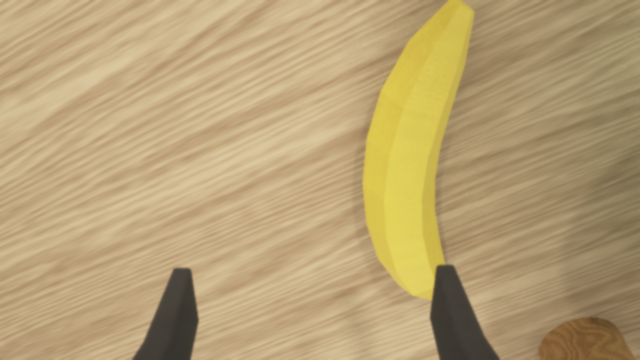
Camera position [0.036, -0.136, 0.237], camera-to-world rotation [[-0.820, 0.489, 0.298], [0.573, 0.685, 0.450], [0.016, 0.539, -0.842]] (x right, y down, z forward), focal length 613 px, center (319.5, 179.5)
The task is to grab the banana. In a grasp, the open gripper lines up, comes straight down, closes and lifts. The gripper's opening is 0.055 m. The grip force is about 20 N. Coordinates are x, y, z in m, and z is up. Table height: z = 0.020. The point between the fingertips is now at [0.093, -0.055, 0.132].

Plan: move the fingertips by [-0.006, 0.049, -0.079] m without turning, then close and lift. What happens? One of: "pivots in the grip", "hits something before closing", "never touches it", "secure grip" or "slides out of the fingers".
never touches it

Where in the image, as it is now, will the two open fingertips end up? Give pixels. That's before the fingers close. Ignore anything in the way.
[328, 218] and [475, 216]

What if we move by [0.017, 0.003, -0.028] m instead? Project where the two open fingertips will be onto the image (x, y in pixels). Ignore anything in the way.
[172, 259] and [368, 256]
